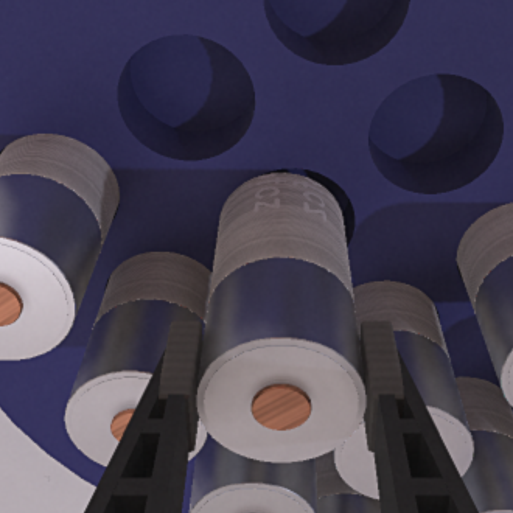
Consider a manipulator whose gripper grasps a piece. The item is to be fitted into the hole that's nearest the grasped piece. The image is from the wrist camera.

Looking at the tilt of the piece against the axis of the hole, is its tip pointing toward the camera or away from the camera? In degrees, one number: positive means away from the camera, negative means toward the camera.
0
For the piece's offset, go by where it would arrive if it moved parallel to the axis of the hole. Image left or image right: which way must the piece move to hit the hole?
Image right
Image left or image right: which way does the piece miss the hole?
Image left
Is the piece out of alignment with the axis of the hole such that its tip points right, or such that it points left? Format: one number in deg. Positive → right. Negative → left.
0
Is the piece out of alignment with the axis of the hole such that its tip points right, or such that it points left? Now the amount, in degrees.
0 degrees
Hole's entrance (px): [291, 223]
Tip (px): [281, 225]
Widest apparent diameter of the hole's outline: 126 px
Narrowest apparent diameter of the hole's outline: 106 px
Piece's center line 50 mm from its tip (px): [281, 362]
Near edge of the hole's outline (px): [291, 168]
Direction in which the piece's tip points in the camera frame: [0.00, -0.45, 0.89]
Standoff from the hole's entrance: 1.1 mm
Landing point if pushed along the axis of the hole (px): [281, 223]
